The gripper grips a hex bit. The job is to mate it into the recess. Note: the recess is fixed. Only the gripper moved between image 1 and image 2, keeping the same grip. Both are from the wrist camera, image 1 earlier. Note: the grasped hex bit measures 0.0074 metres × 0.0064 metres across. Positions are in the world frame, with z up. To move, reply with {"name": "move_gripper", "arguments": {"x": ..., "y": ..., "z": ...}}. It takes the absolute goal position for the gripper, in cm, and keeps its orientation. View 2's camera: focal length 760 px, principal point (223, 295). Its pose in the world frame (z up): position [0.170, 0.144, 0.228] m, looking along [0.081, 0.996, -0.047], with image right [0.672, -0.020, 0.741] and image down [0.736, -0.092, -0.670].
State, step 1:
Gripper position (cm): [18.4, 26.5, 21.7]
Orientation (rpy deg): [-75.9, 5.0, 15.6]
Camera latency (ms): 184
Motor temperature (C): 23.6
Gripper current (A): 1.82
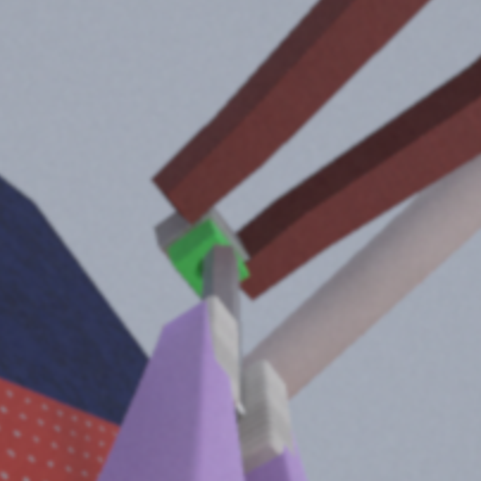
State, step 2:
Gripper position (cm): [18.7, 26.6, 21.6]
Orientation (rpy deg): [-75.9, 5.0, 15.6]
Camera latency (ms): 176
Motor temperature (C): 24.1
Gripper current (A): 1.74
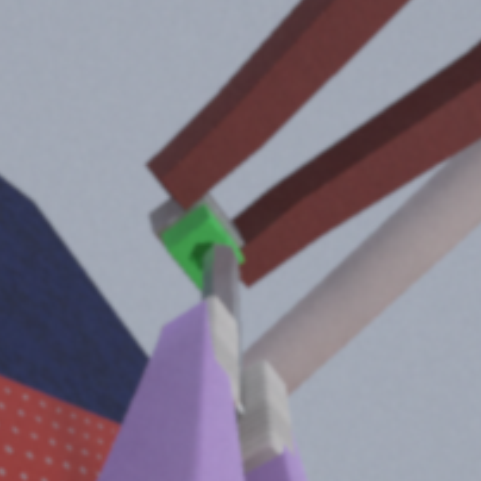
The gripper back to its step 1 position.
{"name": "move_gripper", "arguments": {"x": 18.4, "y": 26.5, "z": 21.7}}
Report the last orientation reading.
[-75.9, 5.0, 15.6]
